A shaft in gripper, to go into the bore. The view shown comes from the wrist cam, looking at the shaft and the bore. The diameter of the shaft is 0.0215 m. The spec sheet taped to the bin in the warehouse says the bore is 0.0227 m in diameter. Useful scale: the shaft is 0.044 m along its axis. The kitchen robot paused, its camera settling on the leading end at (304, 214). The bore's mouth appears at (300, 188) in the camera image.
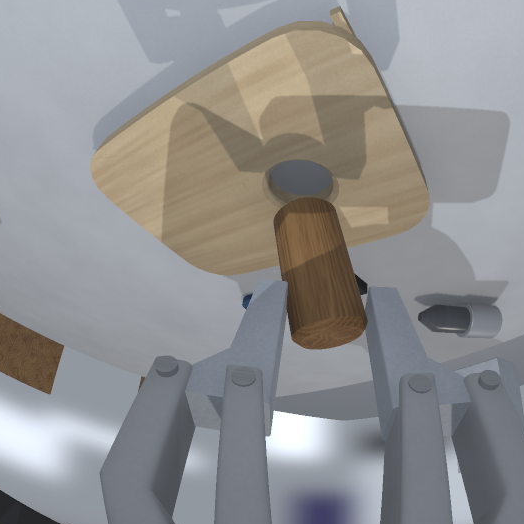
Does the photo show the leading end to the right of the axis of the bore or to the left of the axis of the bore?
Right
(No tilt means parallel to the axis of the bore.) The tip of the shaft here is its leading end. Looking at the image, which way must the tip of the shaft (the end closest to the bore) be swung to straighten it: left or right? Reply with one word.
right
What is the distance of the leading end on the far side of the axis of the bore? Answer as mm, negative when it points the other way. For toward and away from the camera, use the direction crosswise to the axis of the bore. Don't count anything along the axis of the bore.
5.4
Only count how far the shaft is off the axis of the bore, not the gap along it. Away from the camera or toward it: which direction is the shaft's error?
Away from the camera.
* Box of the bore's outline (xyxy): [267, 164, 333, 210]
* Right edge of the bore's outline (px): (333, 191)
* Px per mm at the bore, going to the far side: 2.0
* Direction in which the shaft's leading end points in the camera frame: [-0.19, -0.74, 0.64]
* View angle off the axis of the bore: 46 degrees
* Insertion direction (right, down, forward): [0.04, -0.75, 0.66]
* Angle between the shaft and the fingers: 31 degrees
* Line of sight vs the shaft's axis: 51 degrees
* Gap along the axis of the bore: 6.9 mm
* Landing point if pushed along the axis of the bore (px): (305, 199)
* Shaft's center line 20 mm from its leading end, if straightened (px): (299, 265)
